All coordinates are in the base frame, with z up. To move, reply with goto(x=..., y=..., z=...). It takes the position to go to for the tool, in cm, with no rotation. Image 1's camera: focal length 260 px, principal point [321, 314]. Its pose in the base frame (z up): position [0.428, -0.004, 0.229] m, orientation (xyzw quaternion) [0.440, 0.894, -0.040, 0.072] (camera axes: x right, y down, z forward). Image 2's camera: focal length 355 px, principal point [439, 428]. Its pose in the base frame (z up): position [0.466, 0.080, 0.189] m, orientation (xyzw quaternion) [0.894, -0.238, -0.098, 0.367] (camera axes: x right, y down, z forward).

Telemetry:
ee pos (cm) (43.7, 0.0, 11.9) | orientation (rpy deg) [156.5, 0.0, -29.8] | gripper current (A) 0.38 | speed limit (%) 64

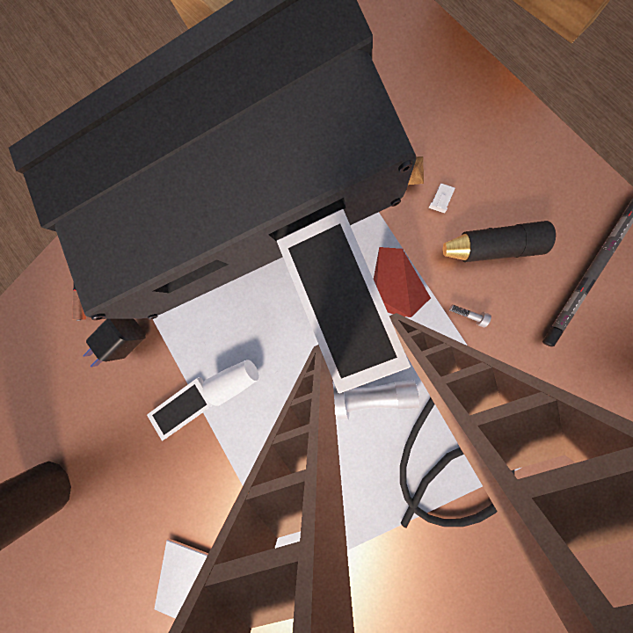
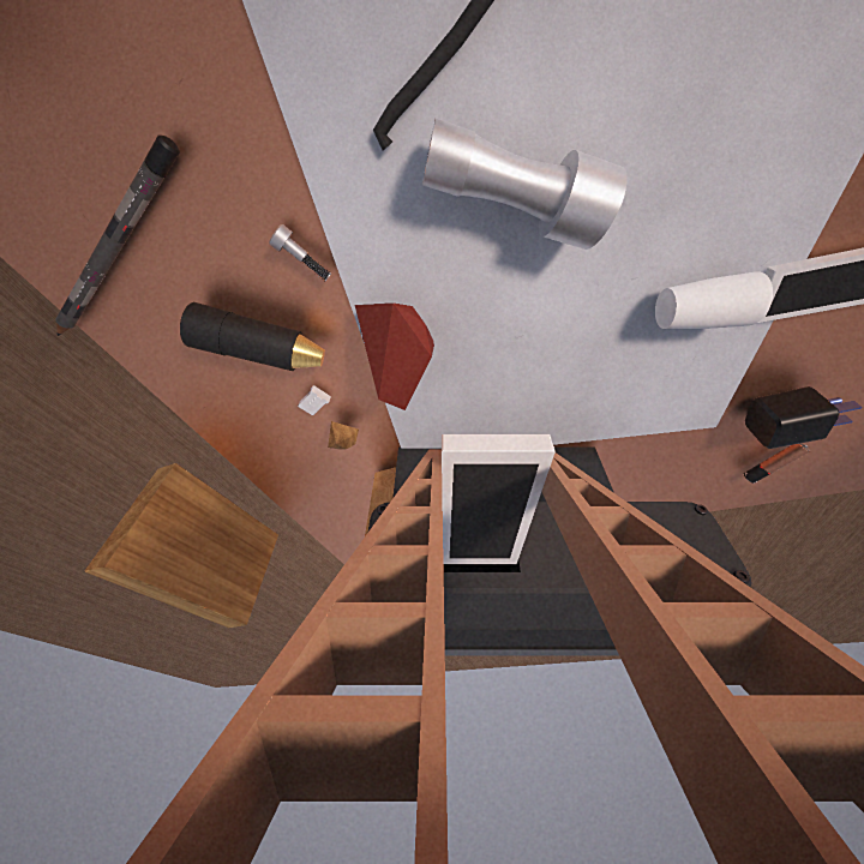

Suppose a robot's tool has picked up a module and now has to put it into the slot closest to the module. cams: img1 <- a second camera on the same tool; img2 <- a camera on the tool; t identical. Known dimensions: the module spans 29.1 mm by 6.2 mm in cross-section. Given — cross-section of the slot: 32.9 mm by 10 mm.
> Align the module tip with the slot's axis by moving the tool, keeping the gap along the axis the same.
goto(x=43.7, y=0.0, z=11.9)
